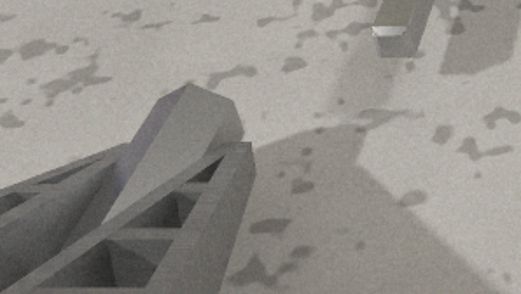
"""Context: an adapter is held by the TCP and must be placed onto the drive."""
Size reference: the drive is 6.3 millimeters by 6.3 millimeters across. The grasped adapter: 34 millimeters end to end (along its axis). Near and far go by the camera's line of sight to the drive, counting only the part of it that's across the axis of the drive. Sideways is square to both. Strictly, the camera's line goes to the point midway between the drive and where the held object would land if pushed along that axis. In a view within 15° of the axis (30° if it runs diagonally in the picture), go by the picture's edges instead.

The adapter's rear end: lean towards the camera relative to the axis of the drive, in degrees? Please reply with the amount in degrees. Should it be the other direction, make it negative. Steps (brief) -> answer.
Leading end at [202, 115]
10 mm back along its center line: [176, 160]
If it were straight, that would be at [176, 160]
The difference has a component of 0.0 px nearer to the camera
At about 4.7 px/mm, that's 0.0 / 4.7 = 0.0 mm
Its rear end leans asin(0.0 / 10) = 0° that way
So: 0
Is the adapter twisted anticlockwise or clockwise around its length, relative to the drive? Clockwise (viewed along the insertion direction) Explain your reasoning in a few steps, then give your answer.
Across its leading end, its midline runs from [174, 89] to [229, 139]
Matched to the drive, that would run from [190, 85] to [214, 142]
So it's rolled about 28° anticlockwise
So: Anticlockwise
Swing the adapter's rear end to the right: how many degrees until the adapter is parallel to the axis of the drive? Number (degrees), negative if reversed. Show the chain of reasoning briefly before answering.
Leading end at [202, 115]
10 mm back along its center line: [176, 160]
If it were straight, that would be at [176, 160]
The difference has a component of 0.0 px to the right
At about 7.6 px/mm, that's 0.0 / 7.6 = 0.0 mm
Its rear end leans asin(0.0 / 10) = 0° that way
So: 0
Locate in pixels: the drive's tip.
[392, 46]
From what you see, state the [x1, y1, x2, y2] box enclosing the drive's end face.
[372, 32, 410, 59]
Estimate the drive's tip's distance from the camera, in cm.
16.6 cm
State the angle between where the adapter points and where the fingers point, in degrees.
21 deg
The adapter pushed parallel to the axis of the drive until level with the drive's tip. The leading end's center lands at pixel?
[245, 42]
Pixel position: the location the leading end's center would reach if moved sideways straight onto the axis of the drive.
[364, 119]
